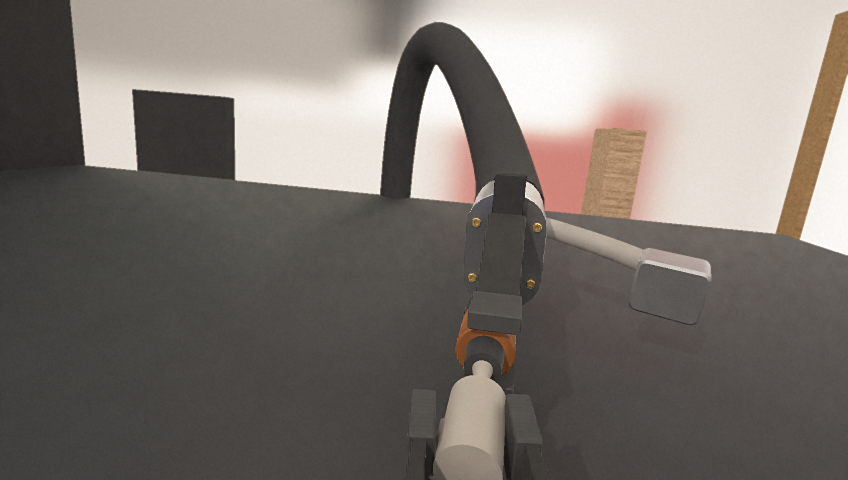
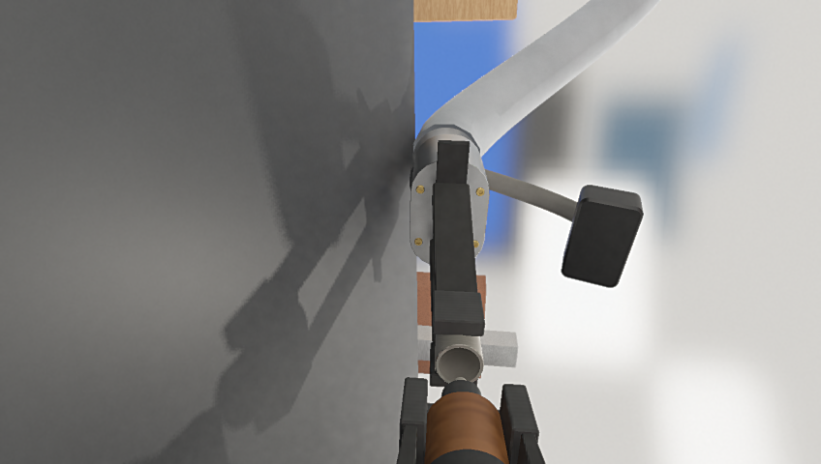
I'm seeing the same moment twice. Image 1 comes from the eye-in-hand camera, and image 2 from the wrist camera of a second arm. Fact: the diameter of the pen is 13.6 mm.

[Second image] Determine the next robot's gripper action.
It's lined up and straight, so push it straight on.
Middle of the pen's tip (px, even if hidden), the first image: [480, 381]
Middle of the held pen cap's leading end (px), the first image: [478, 399]
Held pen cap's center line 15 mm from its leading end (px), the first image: [472, 434]
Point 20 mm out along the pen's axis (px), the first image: [474, 425]
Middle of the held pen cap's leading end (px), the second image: [459, 365]
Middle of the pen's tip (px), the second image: [460, 382]
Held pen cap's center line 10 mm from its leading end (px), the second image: [458, 348]
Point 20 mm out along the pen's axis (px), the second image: [457, 346]
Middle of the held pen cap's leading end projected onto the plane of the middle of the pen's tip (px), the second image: [460, 382]
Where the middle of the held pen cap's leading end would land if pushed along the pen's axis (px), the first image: [480, 381]
